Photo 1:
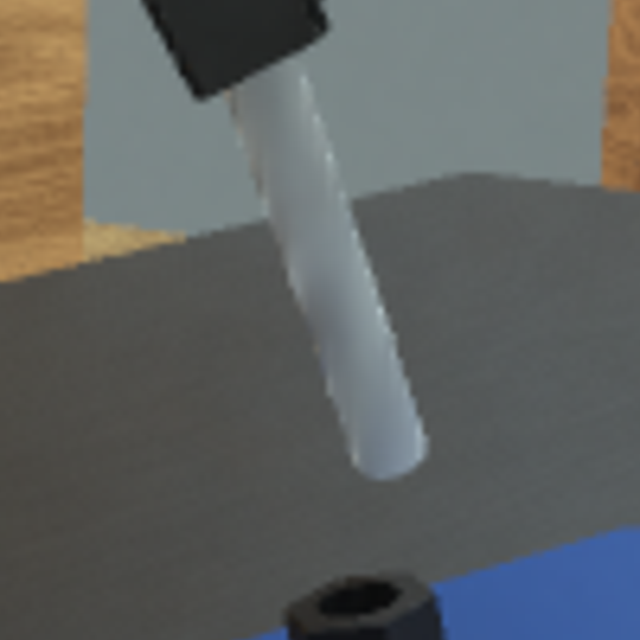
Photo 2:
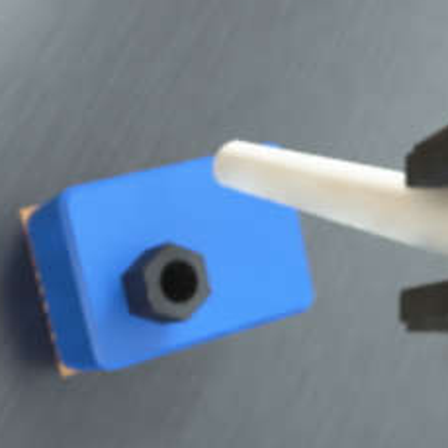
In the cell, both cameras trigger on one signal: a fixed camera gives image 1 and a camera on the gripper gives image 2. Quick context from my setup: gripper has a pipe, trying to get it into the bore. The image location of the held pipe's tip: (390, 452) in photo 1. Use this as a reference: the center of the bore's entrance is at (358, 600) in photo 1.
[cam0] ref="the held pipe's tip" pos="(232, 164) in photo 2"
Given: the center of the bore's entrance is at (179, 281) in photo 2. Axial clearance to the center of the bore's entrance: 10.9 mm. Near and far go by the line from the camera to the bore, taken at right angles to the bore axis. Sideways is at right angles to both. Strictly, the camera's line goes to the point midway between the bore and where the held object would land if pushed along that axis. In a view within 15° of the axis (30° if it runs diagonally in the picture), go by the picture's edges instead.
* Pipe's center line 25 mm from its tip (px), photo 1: (348, 327)
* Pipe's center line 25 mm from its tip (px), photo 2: (285, 177)

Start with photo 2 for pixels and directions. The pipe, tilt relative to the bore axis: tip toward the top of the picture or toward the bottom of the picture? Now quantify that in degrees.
Up, 19 degrees

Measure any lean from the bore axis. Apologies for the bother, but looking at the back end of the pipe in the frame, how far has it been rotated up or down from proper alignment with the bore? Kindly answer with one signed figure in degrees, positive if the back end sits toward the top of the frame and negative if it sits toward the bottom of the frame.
-19°
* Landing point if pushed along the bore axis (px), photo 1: (403, 520)

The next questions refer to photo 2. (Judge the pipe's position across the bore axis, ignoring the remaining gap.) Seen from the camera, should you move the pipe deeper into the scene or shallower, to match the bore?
Shallower

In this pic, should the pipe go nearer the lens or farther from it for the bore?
Nearer
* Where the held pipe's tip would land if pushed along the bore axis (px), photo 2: (207, 175)
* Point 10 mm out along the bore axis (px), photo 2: (200, 276)
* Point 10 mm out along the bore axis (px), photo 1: (345, 534)

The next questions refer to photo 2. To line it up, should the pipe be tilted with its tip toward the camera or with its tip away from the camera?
Tilt it 14° with its tip toward the camera.

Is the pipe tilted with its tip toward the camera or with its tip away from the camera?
It's tilted 14° with its tip away from the camera.
